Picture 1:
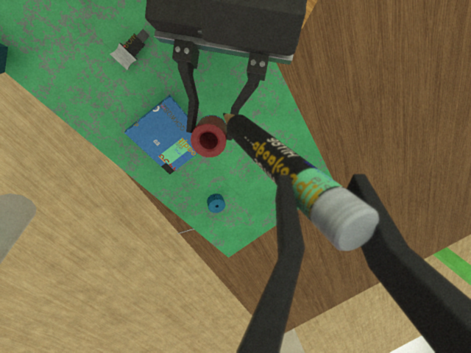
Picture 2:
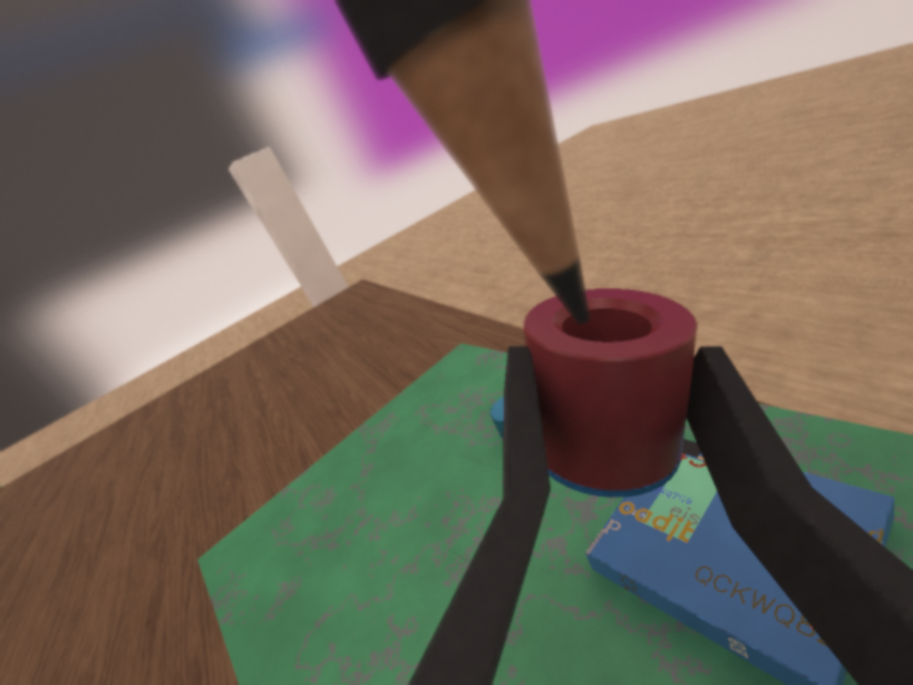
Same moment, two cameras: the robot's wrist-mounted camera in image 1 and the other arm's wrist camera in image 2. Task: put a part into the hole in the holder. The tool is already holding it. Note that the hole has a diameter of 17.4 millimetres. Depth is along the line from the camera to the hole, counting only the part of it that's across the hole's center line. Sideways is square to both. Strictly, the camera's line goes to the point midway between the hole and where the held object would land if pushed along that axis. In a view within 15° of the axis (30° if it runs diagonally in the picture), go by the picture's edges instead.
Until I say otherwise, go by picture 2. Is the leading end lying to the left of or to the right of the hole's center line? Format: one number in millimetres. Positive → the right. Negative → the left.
-3.3

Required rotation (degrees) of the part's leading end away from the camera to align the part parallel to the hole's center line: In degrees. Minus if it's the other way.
-7

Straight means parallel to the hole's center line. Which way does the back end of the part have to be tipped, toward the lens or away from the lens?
Away from the lens

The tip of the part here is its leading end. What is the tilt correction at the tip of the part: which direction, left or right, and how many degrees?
Left, 20°

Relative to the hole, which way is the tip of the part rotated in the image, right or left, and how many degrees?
Right, 20 degrees

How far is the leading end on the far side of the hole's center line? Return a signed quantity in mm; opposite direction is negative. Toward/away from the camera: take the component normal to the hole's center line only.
-33.5

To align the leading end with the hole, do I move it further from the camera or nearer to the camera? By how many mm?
further, 33.5 mm
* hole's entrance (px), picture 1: (208, 141)
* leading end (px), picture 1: (223, 113)
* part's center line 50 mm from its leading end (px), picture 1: (246, 134)
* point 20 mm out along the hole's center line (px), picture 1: (205, 149)
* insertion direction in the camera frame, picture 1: [0.01, -0.48, 0.88]
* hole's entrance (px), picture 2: (605, 317)
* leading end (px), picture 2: (583, 320)
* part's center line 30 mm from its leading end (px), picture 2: (473, 73)
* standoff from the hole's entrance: 15.3 mm
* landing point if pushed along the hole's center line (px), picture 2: (583, 419)
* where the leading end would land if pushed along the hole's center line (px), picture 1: (225, 109)

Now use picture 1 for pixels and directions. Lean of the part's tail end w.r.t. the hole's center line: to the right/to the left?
right

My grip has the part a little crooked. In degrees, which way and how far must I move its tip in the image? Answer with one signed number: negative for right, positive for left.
-20°
